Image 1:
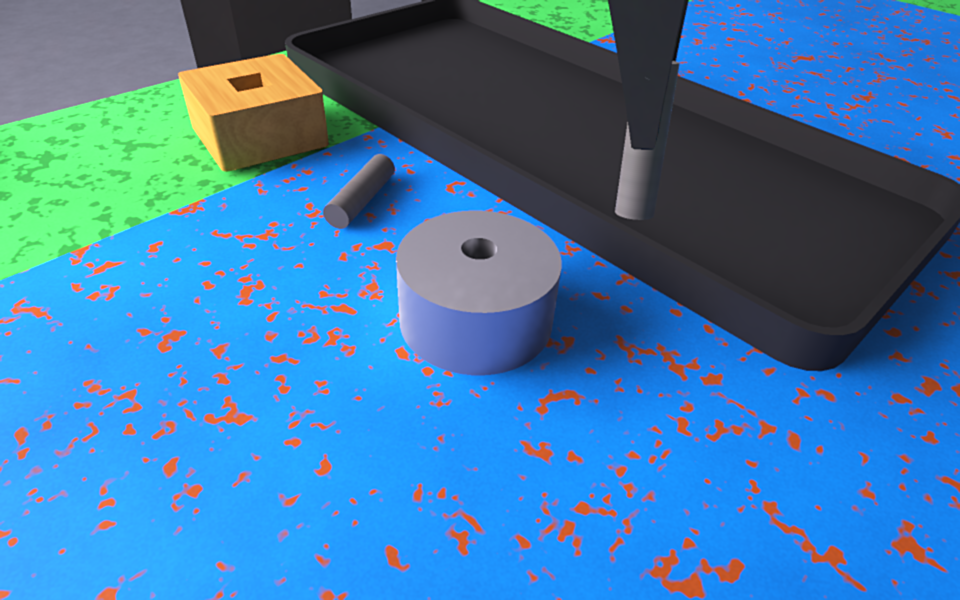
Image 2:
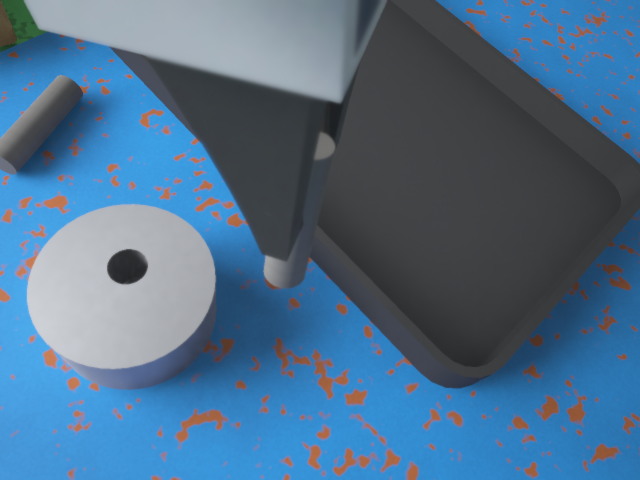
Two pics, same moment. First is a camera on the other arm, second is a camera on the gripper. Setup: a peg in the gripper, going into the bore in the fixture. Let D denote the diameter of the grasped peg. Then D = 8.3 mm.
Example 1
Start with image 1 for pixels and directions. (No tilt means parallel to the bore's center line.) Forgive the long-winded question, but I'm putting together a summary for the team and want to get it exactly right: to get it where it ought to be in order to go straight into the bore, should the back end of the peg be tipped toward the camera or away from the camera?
Toward
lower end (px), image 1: (634, 213)
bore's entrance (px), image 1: (479, 248)
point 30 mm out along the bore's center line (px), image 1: (484, 132)
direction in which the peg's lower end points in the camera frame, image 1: [-0.05, 0.90, 0.44]
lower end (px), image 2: (284, 271)
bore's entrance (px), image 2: (127, 266)
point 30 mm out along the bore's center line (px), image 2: (98, 191)
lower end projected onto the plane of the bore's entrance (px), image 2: (277, 298)
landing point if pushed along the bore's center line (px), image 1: (622, 265)
